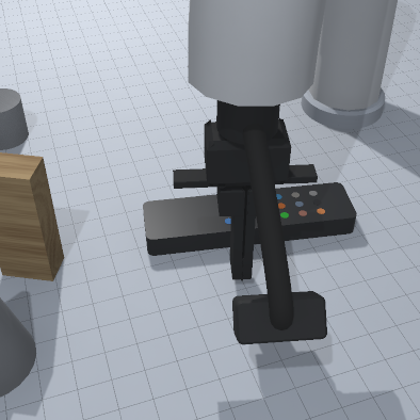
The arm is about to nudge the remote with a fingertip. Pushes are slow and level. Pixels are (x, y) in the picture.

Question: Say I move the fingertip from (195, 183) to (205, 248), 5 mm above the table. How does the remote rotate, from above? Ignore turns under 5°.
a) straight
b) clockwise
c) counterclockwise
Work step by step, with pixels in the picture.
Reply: In the picture, it goes mostly down.
The center of mass is at (248, 217).
The push's line passes left of the center of mass.
Pushing down, left of the center of mass, turns it counterclockwise.
Answer: c
